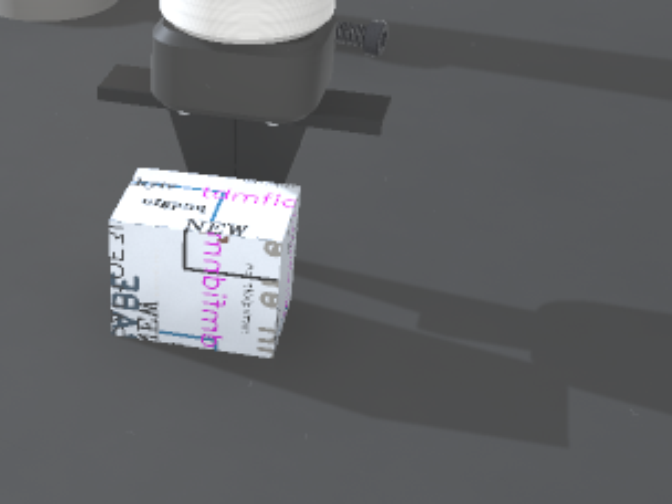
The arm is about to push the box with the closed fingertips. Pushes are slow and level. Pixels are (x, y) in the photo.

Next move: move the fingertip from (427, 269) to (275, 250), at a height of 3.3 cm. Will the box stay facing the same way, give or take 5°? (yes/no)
yes
